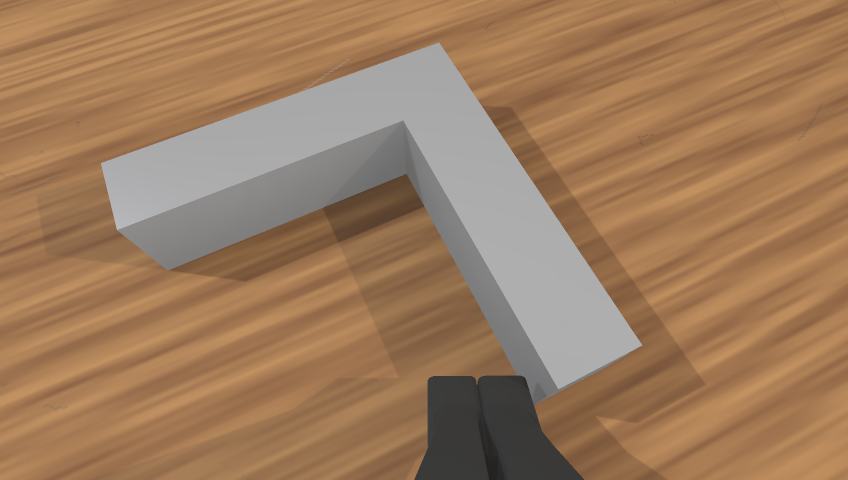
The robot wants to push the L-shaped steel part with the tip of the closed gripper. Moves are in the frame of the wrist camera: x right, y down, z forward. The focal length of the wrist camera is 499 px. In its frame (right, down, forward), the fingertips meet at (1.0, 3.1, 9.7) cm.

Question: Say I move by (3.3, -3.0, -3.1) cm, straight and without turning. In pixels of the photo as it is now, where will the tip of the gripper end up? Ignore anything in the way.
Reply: (747, 249)

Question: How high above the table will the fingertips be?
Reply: 5.2 cm

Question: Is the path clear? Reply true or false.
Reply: false

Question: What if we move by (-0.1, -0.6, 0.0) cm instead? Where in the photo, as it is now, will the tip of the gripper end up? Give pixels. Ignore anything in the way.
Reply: (470, 369)

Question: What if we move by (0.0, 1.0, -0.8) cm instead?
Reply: (479, 466)

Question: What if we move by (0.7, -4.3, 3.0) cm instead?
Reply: (489, 192)
